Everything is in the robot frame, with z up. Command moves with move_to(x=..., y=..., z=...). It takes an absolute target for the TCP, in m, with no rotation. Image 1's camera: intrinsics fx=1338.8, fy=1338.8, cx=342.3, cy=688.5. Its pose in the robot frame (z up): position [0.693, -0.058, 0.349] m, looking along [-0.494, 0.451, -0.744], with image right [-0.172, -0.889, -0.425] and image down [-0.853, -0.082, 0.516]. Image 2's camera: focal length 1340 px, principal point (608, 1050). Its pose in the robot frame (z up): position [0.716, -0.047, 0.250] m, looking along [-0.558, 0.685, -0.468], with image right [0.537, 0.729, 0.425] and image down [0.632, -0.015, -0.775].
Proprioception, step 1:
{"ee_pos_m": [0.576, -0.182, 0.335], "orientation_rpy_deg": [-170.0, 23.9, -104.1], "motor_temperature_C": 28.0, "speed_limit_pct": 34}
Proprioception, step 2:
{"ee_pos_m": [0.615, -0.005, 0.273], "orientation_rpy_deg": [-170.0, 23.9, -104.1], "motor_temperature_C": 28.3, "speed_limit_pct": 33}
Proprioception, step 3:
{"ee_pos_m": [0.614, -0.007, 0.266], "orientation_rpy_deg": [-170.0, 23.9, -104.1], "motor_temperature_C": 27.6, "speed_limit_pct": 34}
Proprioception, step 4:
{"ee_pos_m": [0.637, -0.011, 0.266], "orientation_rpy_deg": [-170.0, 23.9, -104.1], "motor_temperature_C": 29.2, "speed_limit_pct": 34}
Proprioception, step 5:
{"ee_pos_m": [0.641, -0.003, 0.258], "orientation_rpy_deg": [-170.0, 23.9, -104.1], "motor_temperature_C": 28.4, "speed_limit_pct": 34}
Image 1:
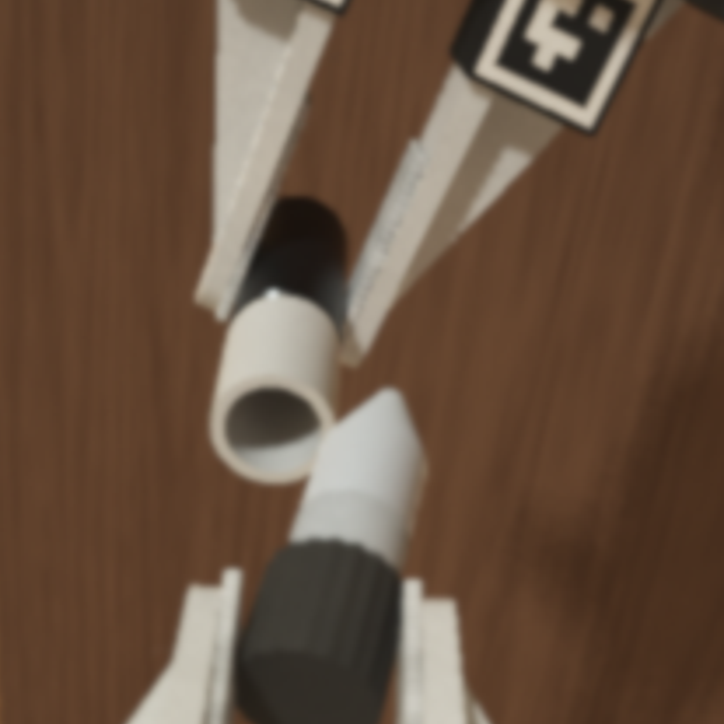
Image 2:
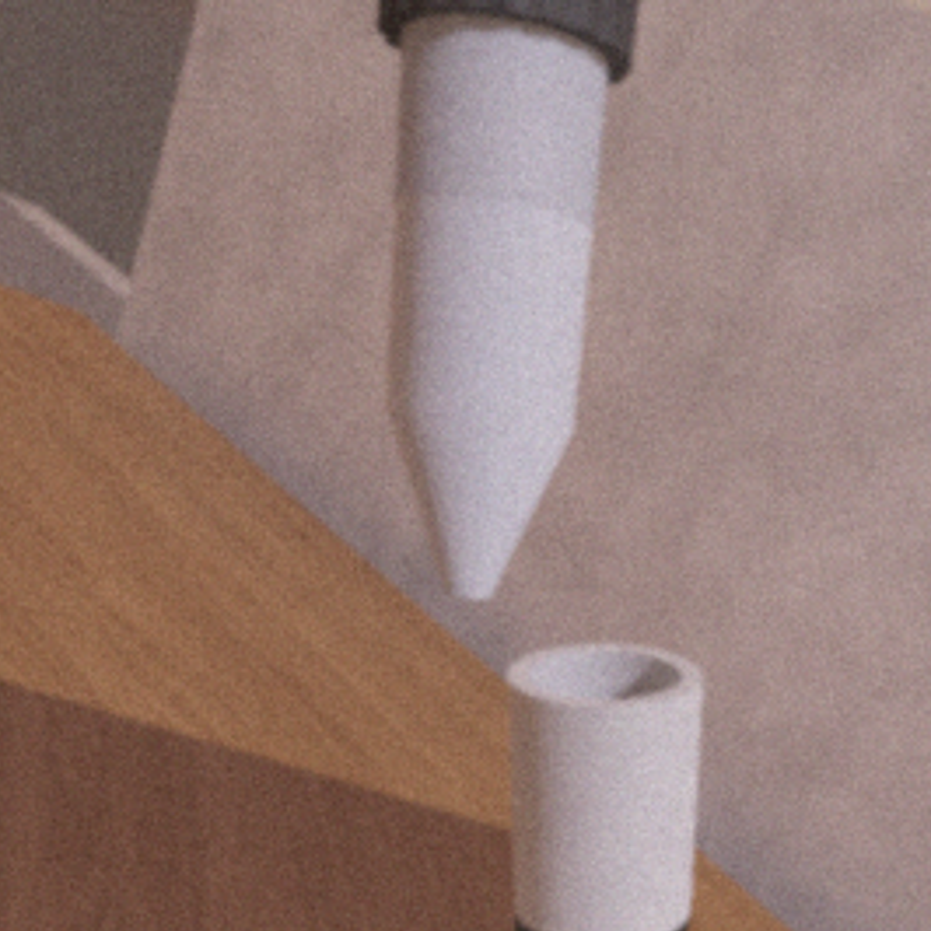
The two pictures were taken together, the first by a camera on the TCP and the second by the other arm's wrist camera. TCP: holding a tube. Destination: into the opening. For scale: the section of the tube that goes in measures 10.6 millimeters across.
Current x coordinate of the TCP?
0.641
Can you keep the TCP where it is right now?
move_to(x=0.641, y=-0.003, z=0.258)
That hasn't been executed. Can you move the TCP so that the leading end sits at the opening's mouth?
move_to(x=0.636, y=0.014, z=0.254)
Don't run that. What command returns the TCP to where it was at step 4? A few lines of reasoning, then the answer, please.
Now at [0.641, -0.003, 0.258]
Move by [-0.004, -0.008, 0.008]
x: 0.641 - 0.004 = 0.637
y: -0.003 - 0.008 = -0.011
z: 0.258 + 0.008 = 0.266
Final answer: move_to(x=0.637, y=-0.011, z=0.266)
